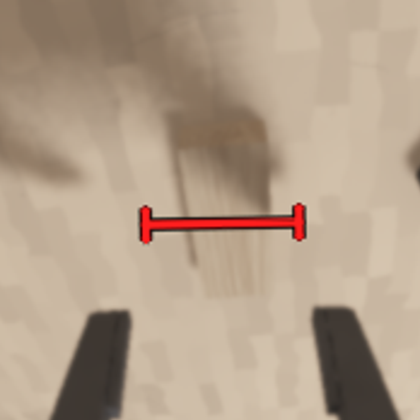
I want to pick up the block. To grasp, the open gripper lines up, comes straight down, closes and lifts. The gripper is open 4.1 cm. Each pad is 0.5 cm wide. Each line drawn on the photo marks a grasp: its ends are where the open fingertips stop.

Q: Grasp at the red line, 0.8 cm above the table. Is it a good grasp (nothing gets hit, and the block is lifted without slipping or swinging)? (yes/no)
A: yes
